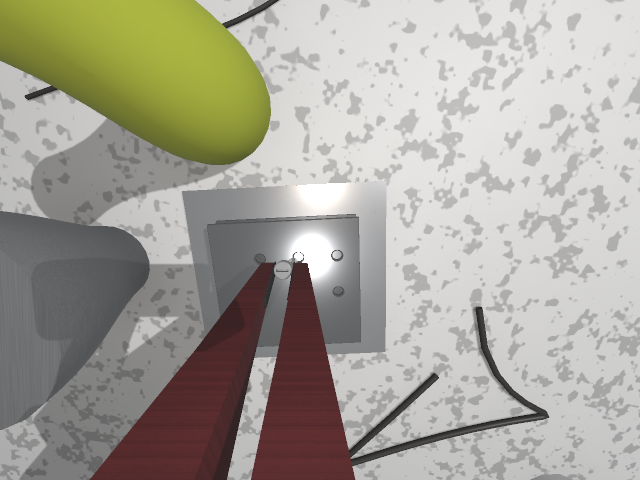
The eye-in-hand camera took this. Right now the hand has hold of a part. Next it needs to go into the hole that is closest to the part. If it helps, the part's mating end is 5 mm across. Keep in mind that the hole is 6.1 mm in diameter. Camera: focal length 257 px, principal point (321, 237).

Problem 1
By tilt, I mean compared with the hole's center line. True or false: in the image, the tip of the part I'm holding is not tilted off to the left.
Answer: True
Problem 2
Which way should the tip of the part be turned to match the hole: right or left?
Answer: Left
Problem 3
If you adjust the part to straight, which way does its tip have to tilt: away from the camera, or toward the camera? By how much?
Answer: Toward the camera, 4.1 degrees
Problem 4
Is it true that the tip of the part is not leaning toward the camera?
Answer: Yes
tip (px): (293, 261)
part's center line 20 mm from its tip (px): (284, 268)
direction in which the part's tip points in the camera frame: [0.13, -0.10, 0.99]
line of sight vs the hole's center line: 17.5°
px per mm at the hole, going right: 1.6
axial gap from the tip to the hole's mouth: 8 mm
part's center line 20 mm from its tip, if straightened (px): (289, 273)
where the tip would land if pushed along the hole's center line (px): (294, 257)
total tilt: 9.8°
